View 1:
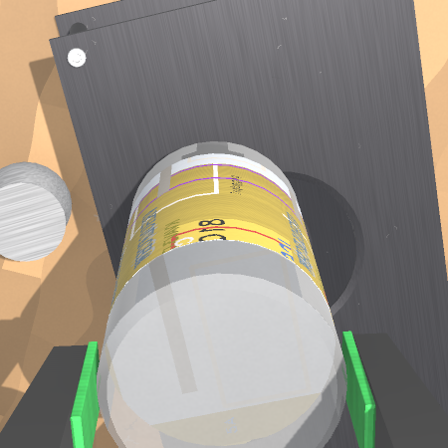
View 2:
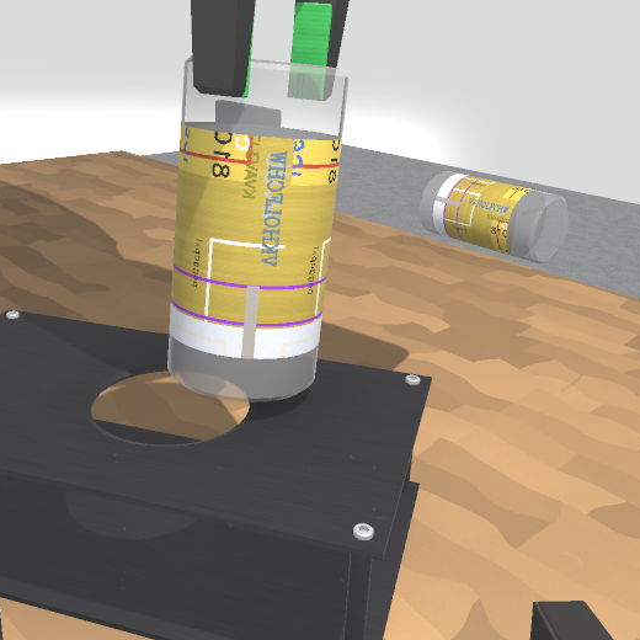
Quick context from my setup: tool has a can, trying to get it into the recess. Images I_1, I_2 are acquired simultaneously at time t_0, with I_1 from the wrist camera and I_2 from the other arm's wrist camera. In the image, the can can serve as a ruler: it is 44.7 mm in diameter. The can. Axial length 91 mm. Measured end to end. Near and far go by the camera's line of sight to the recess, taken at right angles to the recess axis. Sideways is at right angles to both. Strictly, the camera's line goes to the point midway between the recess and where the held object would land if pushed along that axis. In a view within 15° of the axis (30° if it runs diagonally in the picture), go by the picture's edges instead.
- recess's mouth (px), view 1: [275, 258]
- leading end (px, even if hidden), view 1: [215, 221]
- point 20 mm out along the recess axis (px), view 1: [289, 288]
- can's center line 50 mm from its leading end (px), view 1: [218, 299]
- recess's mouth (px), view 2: [171, 400]
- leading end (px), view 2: [241, 374]
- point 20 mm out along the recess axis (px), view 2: [170, 338]
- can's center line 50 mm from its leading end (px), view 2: [254, 212]
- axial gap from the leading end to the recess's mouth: 5 mm
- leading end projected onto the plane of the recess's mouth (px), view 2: [240, 389]
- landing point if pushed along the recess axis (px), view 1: [213, 215]
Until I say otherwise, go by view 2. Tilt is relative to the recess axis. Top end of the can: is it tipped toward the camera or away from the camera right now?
away
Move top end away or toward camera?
toward
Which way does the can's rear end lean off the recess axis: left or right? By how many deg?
right, 3.8°
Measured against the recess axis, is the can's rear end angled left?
no
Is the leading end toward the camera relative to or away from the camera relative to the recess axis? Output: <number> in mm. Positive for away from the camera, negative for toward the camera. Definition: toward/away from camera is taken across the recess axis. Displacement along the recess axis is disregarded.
+7
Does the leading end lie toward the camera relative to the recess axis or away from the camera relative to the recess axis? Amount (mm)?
away, 7 mm
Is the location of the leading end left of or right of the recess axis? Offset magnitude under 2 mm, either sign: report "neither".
right
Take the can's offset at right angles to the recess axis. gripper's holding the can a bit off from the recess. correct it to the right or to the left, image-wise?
to the left
